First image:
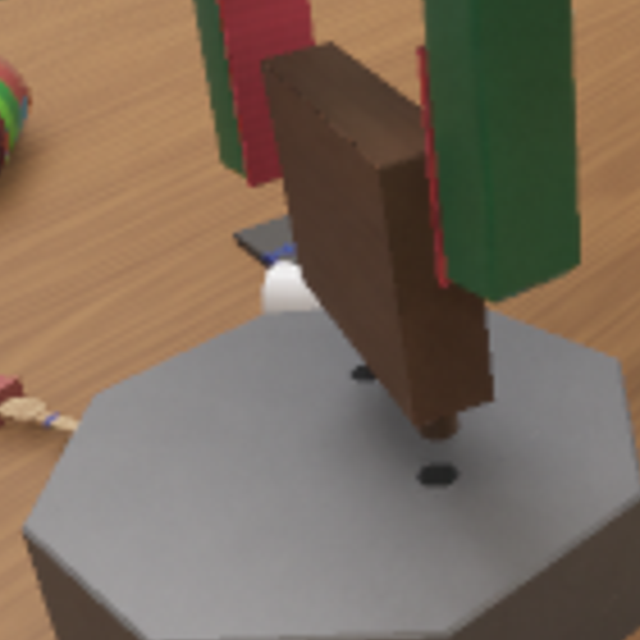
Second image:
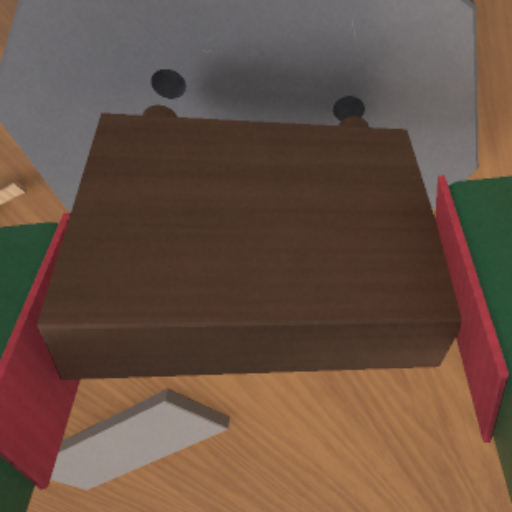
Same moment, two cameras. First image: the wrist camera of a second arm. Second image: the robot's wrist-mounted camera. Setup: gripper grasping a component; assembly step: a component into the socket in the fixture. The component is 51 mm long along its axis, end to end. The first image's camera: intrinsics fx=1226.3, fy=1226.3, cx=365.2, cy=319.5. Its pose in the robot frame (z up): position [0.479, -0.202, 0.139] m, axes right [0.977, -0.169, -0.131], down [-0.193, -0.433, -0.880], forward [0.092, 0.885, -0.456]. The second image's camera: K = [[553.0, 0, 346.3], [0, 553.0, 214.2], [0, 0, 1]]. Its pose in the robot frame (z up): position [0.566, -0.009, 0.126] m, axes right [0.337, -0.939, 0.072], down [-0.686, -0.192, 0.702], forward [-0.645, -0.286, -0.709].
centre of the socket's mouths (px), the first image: [400, 420]
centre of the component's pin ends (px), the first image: [394, 374]
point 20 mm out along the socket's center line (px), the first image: [386, 319]
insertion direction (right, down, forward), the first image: [0.13, 0.88, 0.46]
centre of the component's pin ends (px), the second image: [259, 122]
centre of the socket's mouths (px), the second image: [261, 97]
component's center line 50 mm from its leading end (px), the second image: [265, 345]
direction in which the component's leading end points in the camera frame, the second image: [-0.12, -0.72, 0.68]
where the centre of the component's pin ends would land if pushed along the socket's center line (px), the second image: [261, 97]
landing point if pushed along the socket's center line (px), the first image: [400, 419]

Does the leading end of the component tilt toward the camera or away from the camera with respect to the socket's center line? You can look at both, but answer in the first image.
away

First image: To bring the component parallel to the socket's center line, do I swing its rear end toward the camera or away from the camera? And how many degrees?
away, 3.4°

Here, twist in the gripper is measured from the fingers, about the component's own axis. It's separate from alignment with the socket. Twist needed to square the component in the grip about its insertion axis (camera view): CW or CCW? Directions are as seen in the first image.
CCW

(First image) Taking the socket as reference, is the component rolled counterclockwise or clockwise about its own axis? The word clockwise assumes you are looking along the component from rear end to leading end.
counterclockwise
